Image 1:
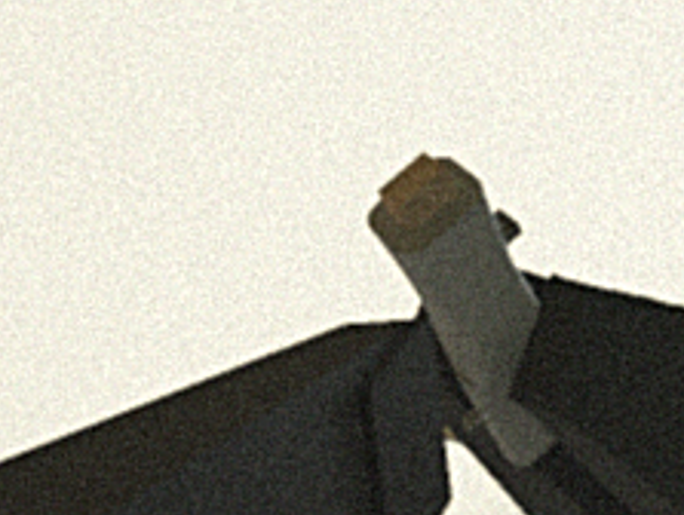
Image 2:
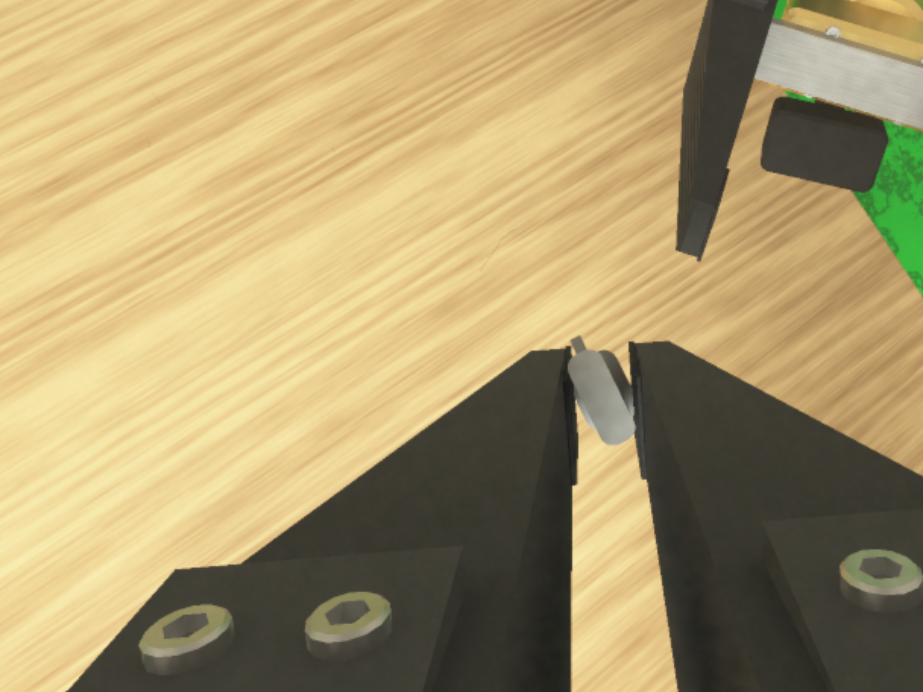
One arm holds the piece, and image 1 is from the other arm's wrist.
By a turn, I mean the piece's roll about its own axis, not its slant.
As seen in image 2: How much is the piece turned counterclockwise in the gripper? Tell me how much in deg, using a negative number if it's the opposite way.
+22
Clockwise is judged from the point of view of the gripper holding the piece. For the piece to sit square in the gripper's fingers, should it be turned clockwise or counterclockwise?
clockwise
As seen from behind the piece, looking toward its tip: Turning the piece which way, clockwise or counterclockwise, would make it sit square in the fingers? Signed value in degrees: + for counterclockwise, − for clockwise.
-22
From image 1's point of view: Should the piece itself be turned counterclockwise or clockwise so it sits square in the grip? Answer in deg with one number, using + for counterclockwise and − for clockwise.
+22
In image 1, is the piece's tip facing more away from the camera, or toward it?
toward
